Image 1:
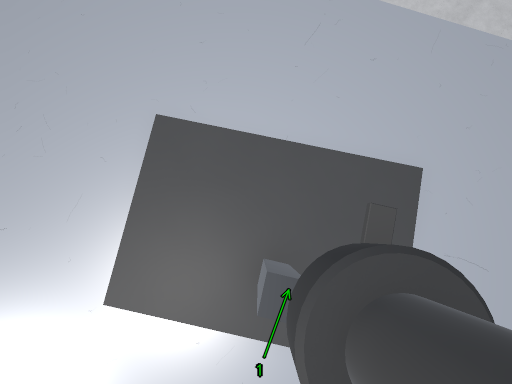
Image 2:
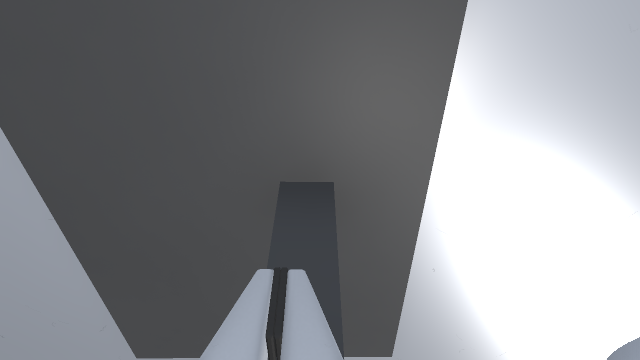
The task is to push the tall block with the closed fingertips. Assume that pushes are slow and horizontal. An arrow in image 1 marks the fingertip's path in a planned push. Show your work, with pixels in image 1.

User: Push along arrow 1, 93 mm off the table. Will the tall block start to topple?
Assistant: Center of mass: [276, 284]
Path: [264, 357] to [288, 290]
The push is 93 mm up, and the edge of the base is 14 mm past the center of mass.
Tipping takes table friction over about 0.2, and most tables have more.
Answer: Yes.
